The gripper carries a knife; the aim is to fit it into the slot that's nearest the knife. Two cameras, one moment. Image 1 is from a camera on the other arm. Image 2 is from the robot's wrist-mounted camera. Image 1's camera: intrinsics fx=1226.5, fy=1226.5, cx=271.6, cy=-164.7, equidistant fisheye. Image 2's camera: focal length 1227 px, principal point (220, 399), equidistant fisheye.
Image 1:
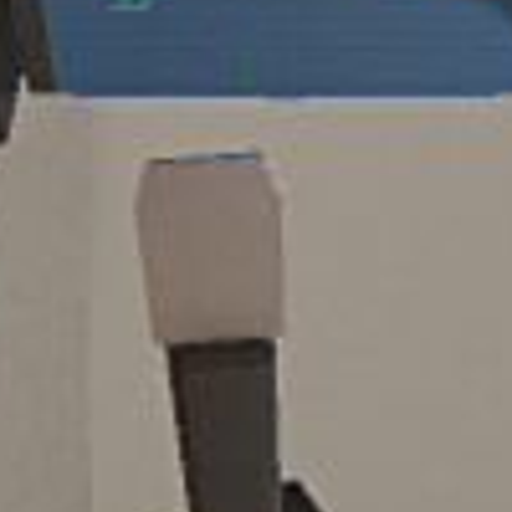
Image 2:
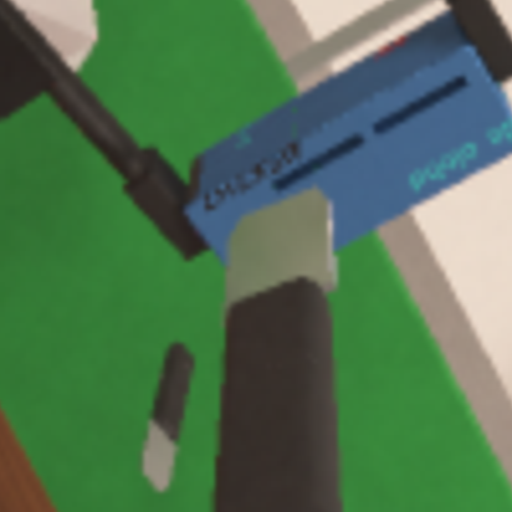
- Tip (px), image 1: (204, 158)
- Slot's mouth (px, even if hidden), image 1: (259, 69)
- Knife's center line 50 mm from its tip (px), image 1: (222, 375)
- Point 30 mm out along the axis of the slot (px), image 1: (266, 226)
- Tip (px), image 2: (279, 203)
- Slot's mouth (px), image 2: (317, 163)
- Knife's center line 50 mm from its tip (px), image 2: (278, 341)
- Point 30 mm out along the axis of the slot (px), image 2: (321, 230)
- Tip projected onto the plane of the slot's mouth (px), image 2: (279, 173)
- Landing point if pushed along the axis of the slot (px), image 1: (197, 79)
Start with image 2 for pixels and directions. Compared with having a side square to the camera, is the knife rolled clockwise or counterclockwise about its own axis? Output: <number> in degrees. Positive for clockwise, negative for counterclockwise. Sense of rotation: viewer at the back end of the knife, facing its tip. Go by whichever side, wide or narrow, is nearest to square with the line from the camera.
-25
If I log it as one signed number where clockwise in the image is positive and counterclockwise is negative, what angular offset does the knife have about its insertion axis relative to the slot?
8°
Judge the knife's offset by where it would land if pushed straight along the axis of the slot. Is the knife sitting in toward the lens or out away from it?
out
